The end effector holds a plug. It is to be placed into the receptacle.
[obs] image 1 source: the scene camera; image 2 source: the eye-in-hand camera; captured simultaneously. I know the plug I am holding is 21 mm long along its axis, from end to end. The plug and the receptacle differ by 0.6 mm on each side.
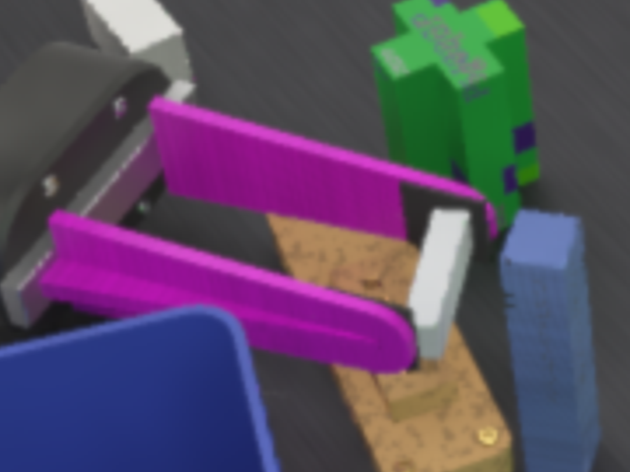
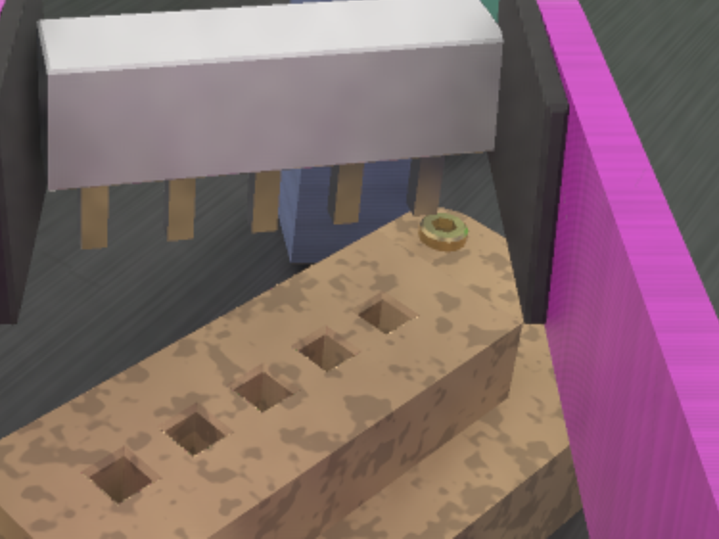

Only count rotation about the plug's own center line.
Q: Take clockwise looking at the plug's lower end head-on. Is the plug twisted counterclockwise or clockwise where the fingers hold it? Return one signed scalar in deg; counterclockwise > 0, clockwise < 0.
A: -14
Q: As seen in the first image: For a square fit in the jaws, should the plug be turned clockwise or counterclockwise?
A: Clockwise
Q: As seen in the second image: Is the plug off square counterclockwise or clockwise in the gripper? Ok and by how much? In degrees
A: Counterclockwise, 14°
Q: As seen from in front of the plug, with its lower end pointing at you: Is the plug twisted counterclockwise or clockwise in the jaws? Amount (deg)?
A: Clockwise, 14°
